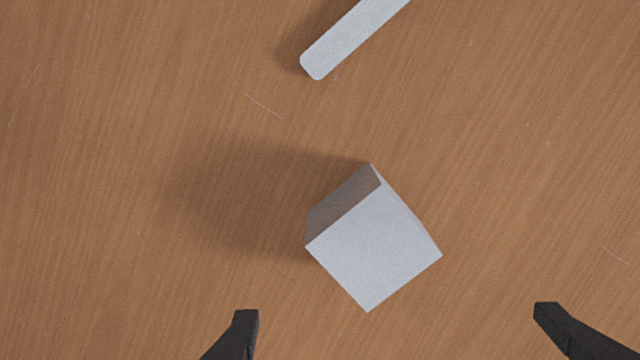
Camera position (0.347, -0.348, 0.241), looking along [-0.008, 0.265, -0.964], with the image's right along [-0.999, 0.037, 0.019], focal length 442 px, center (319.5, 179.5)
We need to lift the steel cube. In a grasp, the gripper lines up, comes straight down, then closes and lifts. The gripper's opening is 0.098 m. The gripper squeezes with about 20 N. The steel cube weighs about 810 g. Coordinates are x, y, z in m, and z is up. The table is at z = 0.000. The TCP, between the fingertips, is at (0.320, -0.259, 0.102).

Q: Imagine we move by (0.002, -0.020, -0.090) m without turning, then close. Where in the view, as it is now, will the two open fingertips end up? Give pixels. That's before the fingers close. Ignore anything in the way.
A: (272, 190) and (452, 186)

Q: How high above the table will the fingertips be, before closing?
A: 0.012 m

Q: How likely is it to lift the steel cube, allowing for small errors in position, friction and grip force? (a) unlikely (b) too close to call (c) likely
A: a

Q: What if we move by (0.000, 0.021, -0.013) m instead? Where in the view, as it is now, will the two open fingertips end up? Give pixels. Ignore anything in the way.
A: (266, 344) and (512, 338)

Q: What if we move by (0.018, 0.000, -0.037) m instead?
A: (228, 271) and (452, 266)
